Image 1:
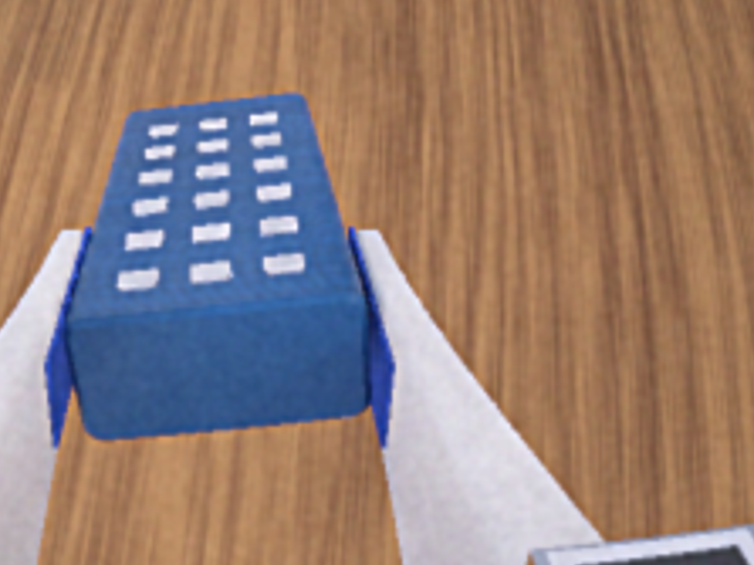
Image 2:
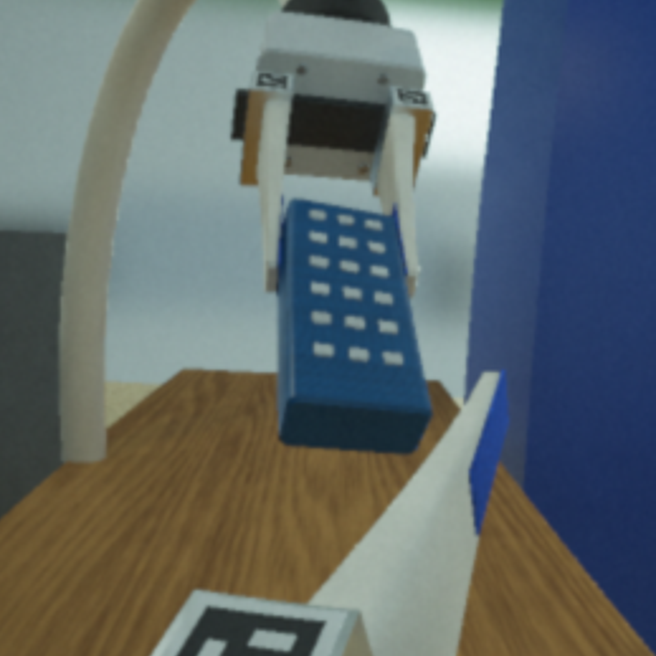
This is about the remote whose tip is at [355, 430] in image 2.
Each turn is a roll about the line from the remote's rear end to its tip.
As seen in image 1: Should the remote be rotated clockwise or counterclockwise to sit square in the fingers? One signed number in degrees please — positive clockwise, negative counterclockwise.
7
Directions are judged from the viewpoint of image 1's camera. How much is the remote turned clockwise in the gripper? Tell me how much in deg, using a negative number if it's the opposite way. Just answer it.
-7
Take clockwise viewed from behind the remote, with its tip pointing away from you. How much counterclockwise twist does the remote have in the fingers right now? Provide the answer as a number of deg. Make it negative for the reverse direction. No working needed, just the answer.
7
